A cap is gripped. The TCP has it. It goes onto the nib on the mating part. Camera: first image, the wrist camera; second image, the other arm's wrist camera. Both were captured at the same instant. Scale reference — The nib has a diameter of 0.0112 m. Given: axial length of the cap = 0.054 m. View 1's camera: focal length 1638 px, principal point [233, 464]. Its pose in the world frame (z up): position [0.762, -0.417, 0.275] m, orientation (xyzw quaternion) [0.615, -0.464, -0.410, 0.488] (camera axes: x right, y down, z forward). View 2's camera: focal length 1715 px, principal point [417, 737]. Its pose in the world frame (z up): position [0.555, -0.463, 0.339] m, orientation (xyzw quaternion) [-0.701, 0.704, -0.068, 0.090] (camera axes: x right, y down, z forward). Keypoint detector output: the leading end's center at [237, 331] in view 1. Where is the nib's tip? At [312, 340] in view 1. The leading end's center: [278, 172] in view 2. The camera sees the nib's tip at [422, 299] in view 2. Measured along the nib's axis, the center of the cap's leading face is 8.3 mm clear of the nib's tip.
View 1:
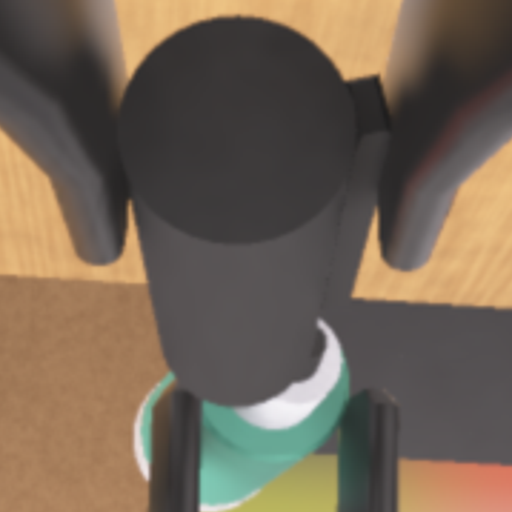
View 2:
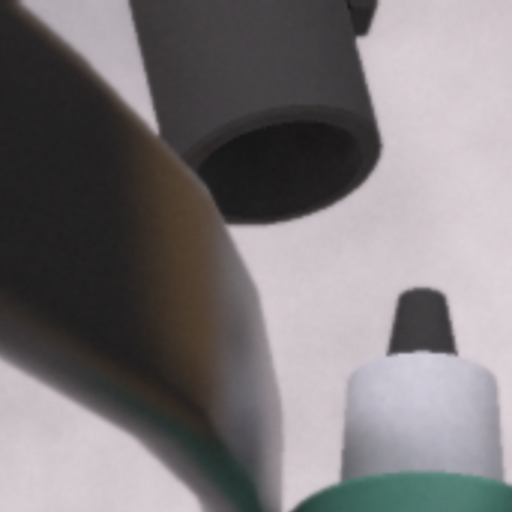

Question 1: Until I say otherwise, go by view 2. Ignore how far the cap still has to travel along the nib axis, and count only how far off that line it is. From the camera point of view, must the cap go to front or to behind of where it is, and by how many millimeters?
To behind, 1.7 mm
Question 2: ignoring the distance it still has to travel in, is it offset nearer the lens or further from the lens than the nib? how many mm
nearer the lens, 1.7 mm
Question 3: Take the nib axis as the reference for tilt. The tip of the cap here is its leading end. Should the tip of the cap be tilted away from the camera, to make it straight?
No
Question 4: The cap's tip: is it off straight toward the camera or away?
Away, by 2°.
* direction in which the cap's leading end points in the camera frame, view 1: [0.00, 0.15, 0.99]
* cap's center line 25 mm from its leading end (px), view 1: [237, 259]
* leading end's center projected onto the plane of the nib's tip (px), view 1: [217, 354]
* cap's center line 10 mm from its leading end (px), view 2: [246, 41]
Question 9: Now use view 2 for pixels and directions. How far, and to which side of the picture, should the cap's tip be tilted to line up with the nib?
14° to the left
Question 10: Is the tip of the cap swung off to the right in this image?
Yes.
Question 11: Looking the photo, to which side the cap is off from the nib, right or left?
Left
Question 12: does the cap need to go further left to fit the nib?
no
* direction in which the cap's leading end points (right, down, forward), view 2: [0.23, 0.95, -0.18]
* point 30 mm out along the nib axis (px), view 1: [413, 245]
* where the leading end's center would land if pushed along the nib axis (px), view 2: [276, 283]
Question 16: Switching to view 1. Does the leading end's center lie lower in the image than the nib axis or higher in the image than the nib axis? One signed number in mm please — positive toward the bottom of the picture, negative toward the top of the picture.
2.0
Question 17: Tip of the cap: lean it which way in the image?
Left
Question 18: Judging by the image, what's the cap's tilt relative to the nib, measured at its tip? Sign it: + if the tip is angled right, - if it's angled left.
14°
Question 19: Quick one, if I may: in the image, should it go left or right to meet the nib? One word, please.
right
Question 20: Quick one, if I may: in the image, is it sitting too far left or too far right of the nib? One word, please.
left
